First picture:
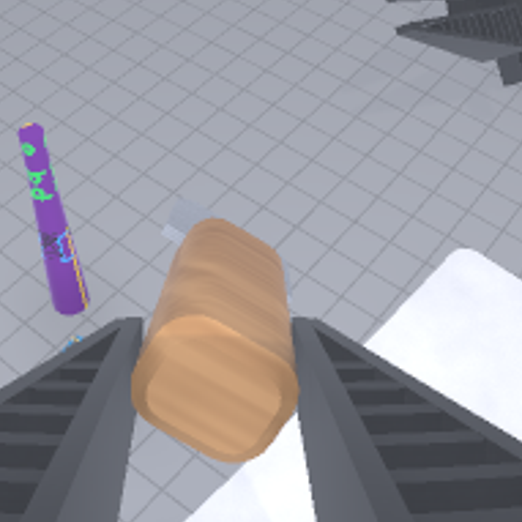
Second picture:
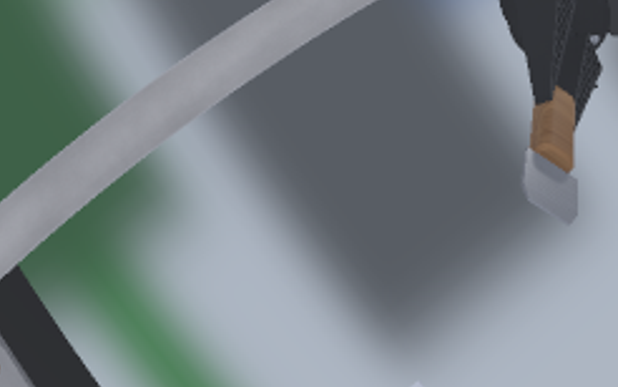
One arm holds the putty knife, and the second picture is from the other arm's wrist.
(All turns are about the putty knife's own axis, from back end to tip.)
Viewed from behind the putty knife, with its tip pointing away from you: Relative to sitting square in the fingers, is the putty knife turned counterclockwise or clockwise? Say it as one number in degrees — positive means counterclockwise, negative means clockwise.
-31

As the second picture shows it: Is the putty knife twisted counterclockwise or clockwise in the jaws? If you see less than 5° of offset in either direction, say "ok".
Counterclockwise
